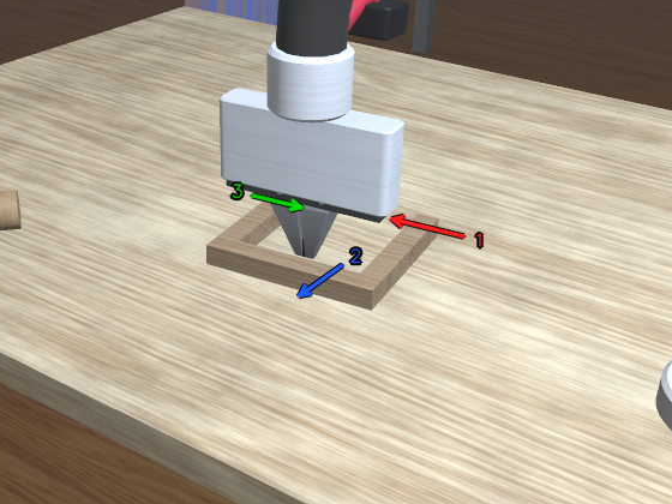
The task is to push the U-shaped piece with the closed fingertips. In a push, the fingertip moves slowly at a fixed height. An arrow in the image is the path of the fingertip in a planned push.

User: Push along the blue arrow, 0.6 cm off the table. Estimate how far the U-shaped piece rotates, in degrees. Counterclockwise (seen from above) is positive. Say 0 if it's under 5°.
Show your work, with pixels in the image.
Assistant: The push goes from [341, 265] to [299, 295].
In the image, it goes mostly left.
The center of mass is at [316, 249].
The push's line passes below the center of mass.
Pushing left, below the center of mass, turns it clockwise.
Answer: -11
